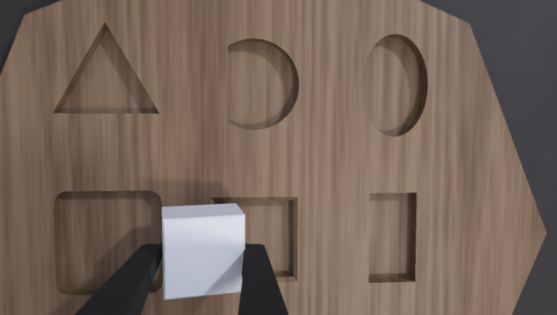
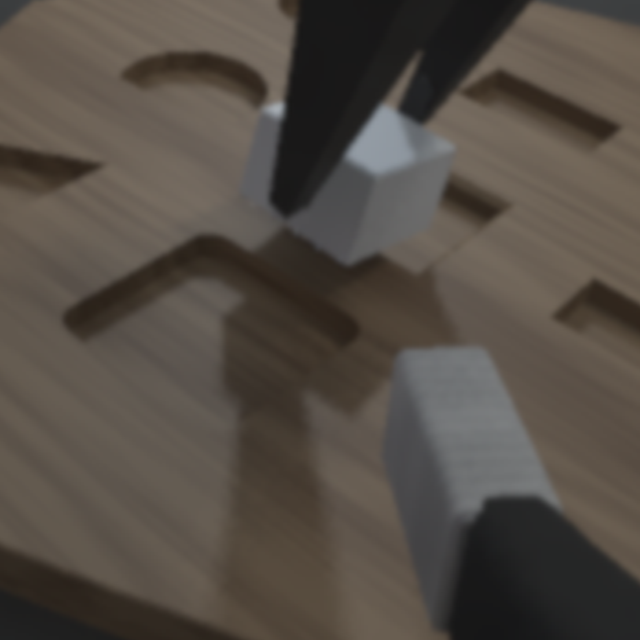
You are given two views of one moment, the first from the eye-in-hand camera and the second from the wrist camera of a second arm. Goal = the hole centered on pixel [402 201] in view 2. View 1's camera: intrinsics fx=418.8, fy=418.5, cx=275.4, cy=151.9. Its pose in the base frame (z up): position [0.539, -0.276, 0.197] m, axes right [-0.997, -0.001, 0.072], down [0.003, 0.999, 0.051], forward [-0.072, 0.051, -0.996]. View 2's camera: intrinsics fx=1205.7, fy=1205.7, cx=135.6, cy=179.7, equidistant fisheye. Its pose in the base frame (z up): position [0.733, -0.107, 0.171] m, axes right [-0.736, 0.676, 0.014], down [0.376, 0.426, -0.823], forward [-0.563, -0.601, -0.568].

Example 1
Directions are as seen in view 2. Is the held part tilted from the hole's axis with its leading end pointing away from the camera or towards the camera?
Towards
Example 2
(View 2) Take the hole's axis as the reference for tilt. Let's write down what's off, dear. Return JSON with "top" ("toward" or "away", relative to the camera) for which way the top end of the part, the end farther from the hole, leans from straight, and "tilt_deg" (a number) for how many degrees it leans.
{"top": "away", "tilt_deg": 8}
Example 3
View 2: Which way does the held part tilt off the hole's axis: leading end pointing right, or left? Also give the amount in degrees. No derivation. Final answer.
Left, 9°
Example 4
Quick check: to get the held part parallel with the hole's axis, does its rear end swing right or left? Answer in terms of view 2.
Left
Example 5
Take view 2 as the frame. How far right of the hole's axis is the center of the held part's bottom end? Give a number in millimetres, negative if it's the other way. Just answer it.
-14.6
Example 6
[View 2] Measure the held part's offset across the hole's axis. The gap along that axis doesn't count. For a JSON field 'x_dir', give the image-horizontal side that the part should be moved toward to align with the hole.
right
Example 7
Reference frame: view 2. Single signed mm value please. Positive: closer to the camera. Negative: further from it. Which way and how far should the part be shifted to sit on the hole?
-18.1
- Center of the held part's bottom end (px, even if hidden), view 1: (200, 240)
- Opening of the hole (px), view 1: (254, 240)
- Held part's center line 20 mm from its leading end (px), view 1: (204, 256)
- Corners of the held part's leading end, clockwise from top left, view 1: (163, 208), (234, 204), (234, 270), (165, 276)
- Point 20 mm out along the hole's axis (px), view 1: (255, 253)
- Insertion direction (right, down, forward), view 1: [-0.07, -0.05, 1.00]
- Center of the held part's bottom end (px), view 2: (334, 213)
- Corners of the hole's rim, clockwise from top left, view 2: (295, 197), (388, 142), (505, 204), (417, 268)
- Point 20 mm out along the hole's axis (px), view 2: (414, 127)
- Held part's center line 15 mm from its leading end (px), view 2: (353, 153)
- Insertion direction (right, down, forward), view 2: [-0.01, 0.82, 0.57]
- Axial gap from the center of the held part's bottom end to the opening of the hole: 6.5 mm
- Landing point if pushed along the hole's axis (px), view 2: (331, 237)
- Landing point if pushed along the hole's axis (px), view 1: (201, 236)
